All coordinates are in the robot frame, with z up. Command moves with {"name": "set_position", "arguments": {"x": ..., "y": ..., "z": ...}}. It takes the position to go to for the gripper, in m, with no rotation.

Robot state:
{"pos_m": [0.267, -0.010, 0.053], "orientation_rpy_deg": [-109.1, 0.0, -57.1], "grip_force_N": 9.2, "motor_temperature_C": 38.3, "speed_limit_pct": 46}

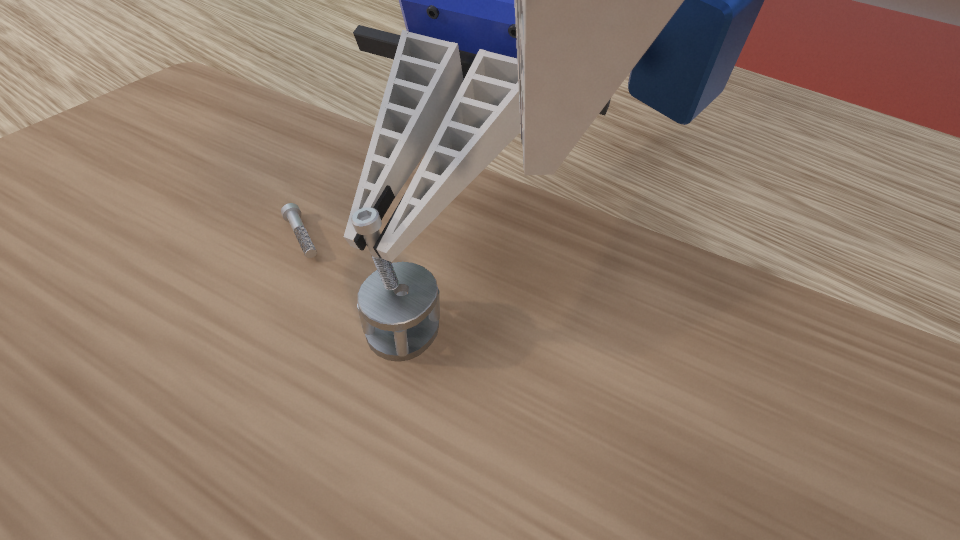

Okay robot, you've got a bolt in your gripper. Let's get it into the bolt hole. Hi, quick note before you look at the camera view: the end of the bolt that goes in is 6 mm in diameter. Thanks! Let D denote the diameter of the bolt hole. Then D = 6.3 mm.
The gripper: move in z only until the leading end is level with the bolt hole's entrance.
{"name": "set_position", "arguments": {"x": 0.267, "y": -0.010, "z": 0.050}}
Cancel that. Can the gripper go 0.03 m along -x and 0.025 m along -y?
{"name": "set_position", "arguments": {"x": 0.237, "y": -0.035, "z": 0.053}}
